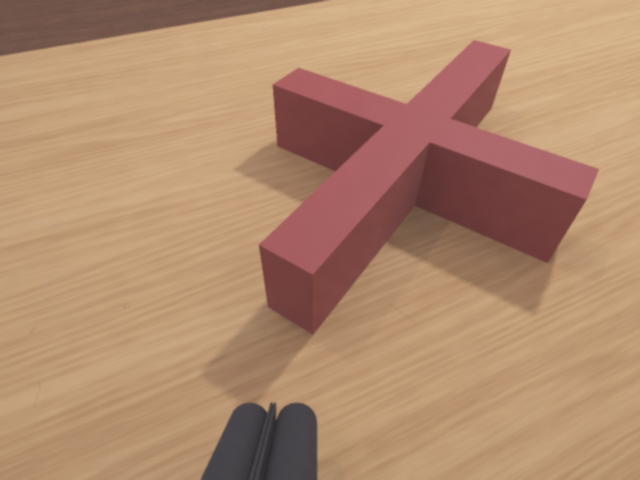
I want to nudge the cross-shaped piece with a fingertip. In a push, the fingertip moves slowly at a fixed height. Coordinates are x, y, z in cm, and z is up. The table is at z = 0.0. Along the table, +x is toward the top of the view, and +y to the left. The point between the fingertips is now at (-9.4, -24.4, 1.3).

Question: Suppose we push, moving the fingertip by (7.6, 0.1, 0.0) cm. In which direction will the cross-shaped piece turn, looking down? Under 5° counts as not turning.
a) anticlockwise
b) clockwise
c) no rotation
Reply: b

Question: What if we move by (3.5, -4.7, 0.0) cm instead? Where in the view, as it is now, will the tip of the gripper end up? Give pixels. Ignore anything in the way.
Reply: (443, 316)

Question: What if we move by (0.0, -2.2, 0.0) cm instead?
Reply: (367, 446)

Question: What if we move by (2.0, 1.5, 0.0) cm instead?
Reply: (223, 364)

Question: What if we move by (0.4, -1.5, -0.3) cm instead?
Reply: (337, 432)

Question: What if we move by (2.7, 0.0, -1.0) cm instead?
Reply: (282, 357)
